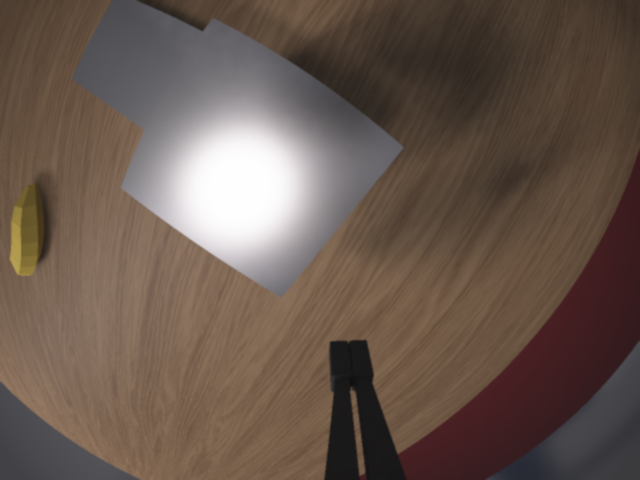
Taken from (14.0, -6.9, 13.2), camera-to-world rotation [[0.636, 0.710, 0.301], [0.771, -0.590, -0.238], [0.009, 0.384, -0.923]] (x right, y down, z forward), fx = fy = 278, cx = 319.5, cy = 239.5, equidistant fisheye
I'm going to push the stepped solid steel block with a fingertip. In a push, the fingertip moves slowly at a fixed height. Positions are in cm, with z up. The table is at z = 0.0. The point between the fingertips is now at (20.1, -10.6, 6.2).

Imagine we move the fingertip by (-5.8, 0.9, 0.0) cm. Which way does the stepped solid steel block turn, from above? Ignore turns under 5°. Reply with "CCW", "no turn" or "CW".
no turn

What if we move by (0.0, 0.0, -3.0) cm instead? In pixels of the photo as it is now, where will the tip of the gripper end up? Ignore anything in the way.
(341, 301)

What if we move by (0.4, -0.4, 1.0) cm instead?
(348, 380)

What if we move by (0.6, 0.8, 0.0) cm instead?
(376, 346)

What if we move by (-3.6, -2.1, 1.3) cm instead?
(223, 342)
